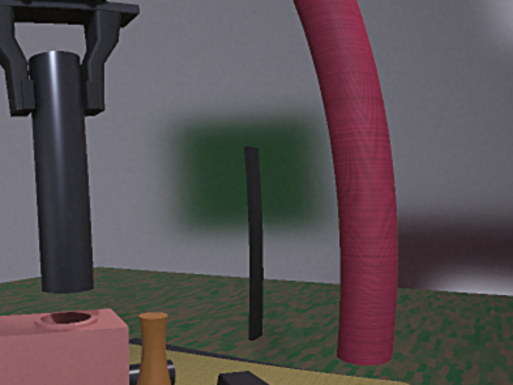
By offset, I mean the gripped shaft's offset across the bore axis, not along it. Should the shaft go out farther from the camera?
Yes

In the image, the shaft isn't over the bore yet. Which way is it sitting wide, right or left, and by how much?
Right, 2 mm

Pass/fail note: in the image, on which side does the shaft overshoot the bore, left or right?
Right

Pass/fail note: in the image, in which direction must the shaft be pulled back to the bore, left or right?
Left
